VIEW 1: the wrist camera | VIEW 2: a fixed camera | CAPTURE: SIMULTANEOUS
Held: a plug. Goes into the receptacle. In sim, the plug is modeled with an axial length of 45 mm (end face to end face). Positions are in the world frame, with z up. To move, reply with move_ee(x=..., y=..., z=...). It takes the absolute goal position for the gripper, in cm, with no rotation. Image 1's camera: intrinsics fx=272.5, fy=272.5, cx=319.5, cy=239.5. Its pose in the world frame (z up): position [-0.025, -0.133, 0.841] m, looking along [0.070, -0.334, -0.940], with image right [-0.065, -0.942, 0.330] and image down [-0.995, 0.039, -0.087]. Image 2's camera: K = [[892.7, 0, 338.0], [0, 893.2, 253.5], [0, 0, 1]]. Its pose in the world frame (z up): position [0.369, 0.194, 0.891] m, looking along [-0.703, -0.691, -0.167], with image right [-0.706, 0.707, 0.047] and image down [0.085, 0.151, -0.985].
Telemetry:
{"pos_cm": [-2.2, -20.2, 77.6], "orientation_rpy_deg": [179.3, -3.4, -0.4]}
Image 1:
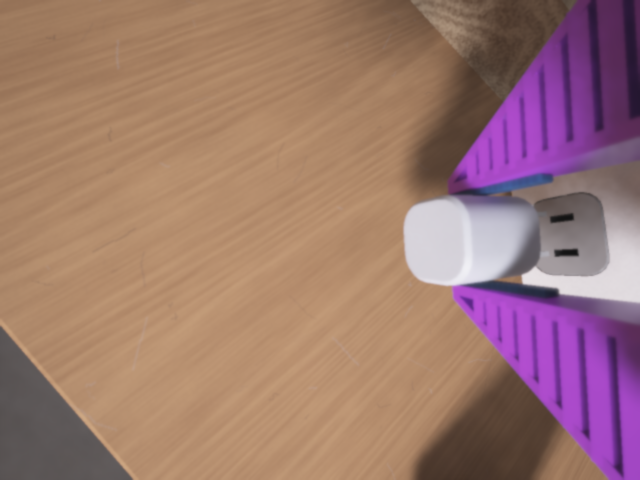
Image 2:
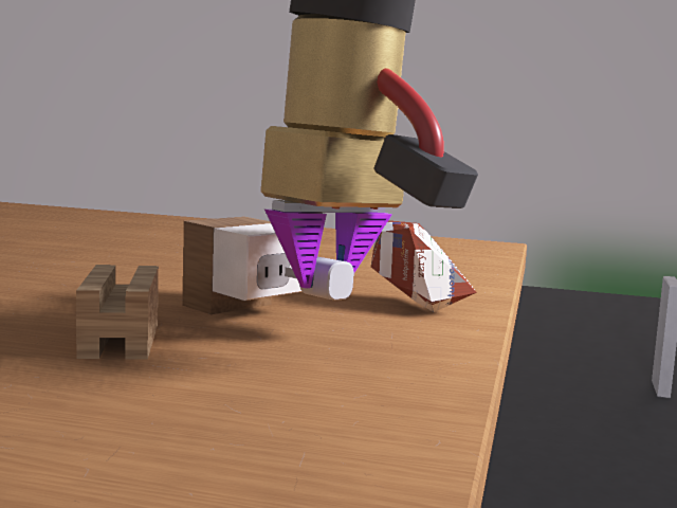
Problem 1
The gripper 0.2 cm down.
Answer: move_ee(x=-2.2, y=-20.2, z=77.4)
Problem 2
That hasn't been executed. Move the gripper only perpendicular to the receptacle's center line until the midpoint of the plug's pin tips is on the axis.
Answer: move_ee(x=-2.3, y=-20.2, z=77.3)
